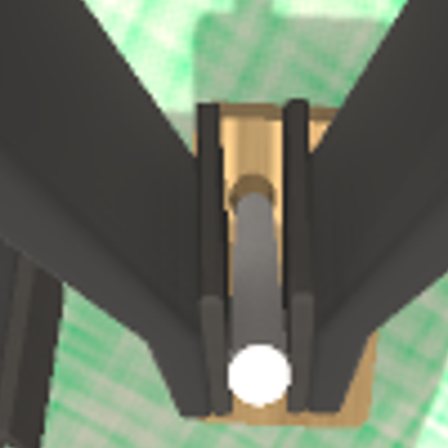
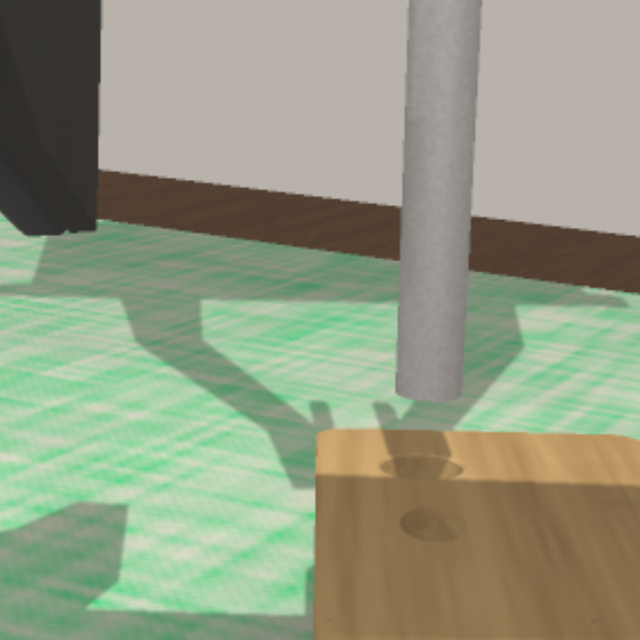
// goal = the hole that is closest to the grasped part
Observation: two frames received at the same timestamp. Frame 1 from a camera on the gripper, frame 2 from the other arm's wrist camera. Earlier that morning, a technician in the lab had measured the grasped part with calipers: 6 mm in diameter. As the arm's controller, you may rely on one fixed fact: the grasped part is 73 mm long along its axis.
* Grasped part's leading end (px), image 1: (254, 214)
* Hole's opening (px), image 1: (252, 199)
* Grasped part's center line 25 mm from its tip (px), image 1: (255, 254)
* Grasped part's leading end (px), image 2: (428, 392)
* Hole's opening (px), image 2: (421, 466)
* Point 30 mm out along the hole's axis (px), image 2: (435, 128)
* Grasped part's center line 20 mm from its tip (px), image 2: (438, 164)
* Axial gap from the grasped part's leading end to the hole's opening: 7.2 mm
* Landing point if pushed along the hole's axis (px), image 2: (425, 468)
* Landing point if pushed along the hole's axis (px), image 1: (254, 204)
